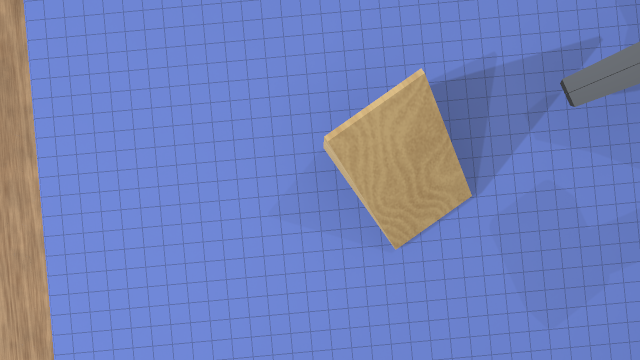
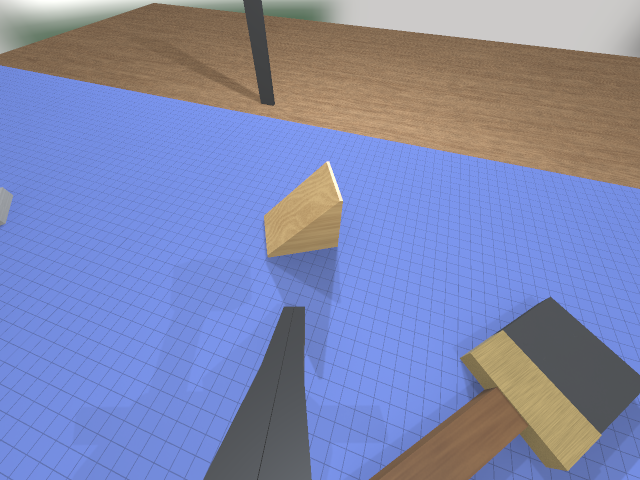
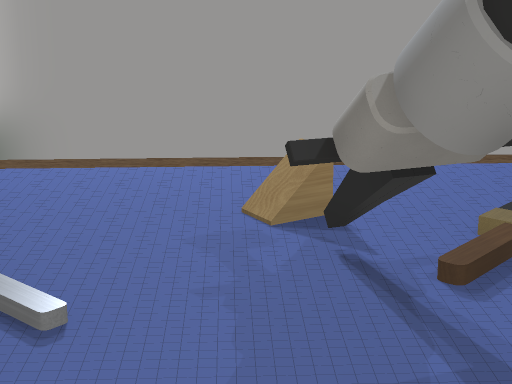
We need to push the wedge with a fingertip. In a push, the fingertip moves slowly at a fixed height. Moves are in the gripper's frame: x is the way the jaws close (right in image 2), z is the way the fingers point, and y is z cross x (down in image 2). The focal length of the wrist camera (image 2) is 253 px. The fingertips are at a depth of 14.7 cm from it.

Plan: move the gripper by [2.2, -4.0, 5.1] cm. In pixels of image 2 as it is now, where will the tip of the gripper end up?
[329, 227]

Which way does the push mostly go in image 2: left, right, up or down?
up

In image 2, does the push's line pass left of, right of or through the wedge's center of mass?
Right of it

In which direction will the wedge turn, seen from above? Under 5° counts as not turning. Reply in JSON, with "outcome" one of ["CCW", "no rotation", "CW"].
{"outcome": "CCW"}

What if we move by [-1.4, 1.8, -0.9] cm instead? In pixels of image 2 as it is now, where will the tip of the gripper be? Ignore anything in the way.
[268, 350]
